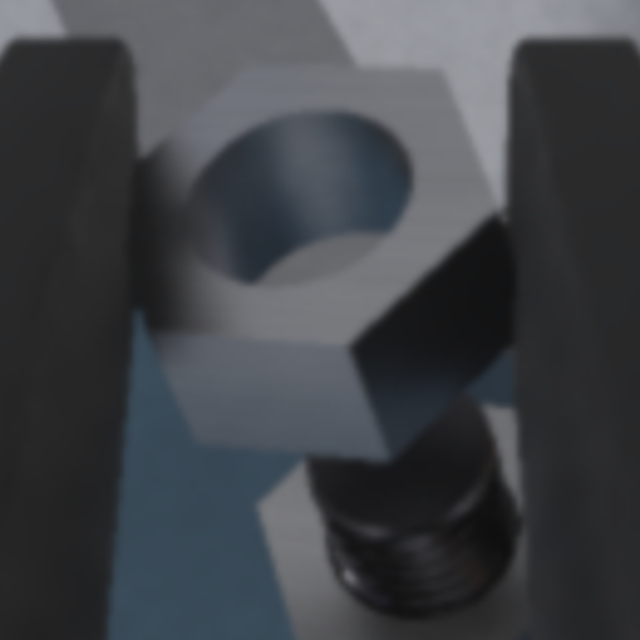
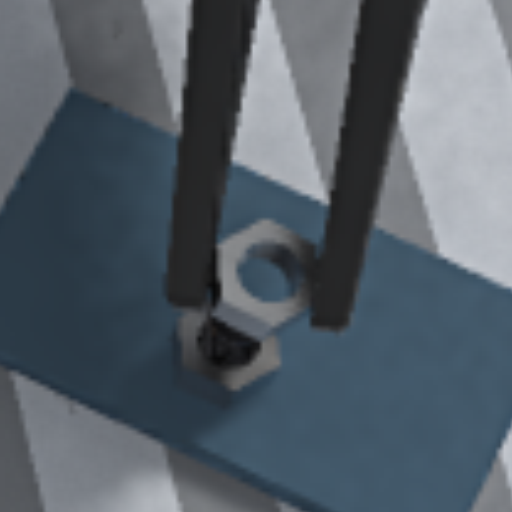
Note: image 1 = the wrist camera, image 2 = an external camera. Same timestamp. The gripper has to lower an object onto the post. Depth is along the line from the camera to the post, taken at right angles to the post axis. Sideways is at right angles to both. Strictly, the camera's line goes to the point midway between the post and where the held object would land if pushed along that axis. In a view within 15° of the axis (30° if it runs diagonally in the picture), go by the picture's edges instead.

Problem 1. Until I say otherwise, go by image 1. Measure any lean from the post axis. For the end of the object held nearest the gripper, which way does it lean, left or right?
left

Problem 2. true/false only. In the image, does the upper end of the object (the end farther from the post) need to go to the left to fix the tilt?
false

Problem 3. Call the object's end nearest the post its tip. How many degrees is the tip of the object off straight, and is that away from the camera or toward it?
8°, toward the camera

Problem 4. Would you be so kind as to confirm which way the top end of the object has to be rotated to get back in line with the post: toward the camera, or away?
Toward

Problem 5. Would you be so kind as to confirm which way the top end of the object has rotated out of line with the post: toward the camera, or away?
Away
